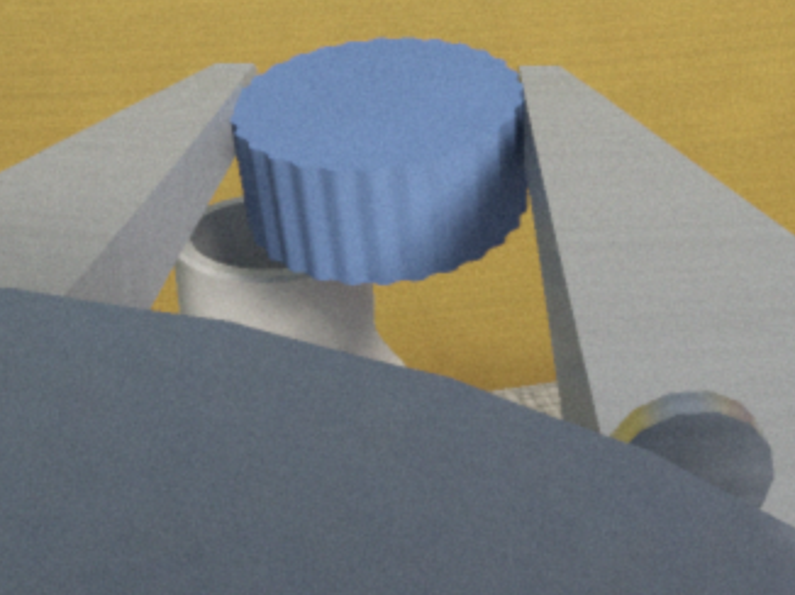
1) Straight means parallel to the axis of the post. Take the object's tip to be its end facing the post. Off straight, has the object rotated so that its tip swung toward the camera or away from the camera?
Away from the camera

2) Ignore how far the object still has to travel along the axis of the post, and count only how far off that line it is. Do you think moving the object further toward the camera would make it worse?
Yes

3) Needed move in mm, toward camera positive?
-24 mm

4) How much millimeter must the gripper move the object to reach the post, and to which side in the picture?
17 mm to the left

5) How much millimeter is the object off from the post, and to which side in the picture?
17 mm to the right

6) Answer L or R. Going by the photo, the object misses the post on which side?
R

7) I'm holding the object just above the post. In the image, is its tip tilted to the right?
Yes

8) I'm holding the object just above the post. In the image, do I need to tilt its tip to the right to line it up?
No

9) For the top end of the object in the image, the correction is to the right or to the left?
right
